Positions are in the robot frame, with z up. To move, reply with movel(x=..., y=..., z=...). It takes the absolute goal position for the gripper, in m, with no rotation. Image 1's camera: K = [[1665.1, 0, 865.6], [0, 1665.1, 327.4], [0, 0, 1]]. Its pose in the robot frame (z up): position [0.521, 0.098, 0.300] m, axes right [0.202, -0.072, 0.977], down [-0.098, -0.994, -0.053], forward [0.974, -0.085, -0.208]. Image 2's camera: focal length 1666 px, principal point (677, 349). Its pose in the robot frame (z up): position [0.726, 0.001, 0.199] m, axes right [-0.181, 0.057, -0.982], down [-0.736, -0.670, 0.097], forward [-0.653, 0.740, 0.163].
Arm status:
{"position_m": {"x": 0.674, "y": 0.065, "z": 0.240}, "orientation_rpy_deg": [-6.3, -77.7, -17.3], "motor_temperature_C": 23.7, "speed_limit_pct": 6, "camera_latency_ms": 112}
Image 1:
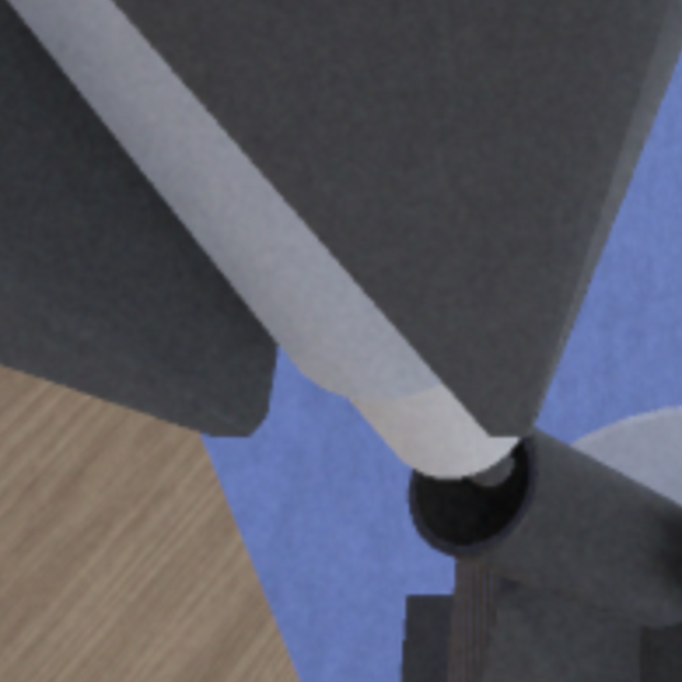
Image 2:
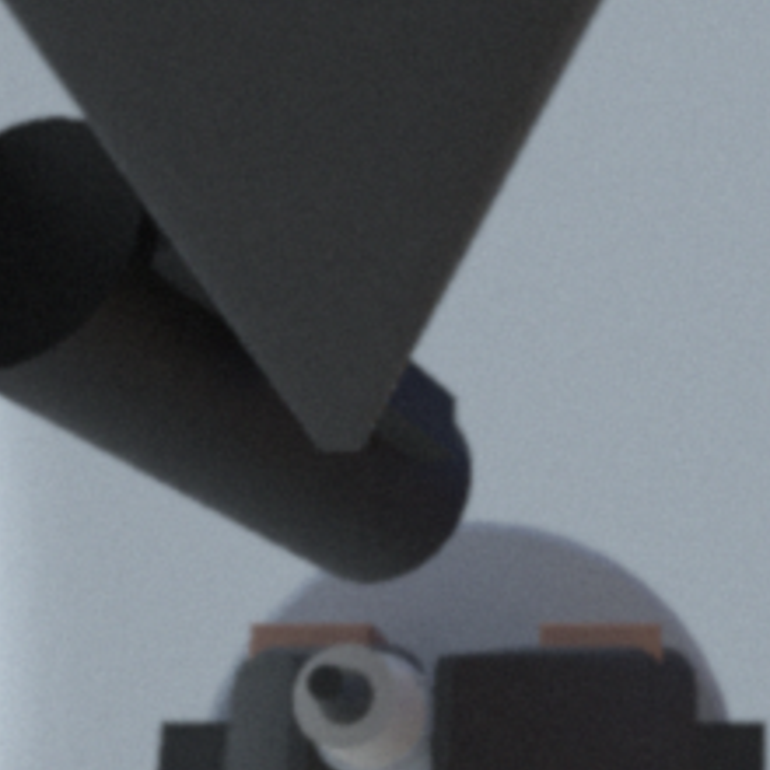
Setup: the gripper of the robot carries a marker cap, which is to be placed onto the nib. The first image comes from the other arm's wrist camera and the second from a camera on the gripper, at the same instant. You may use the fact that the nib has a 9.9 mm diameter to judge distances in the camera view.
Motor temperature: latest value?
23.7 C

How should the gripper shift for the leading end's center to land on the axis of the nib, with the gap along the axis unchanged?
movel(x=0.671, y=0.057, z=0.248)
